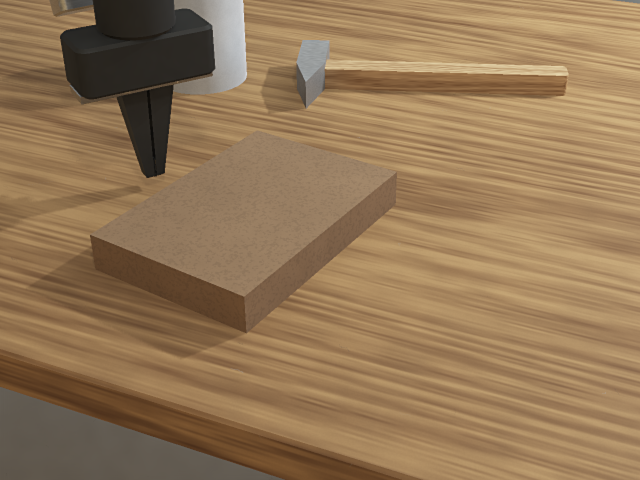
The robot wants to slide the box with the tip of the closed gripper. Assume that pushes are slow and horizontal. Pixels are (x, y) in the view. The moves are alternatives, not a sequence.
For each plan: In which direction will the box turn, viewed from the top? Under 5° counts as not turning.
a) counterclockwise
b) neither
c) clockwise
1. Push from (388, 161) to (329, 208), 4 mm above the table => c
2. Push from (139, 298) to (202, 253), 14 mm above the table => b
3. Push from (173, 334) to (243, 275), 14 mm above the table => a
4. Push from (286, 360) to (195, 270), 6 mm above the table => c
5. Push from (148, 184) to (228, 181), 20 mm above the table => c
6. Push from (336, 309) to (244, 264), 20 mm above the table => c
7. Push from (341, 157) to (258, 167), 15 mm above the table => a
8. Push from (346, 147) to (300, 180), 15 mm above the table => b
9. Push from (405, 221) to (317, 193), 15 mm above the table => a
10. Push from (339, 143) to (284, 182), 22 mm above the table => b
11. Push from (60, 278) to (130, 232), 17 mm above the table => c
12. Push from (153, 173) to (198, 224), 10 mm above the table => a
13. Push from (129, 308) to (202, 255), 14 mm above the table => b
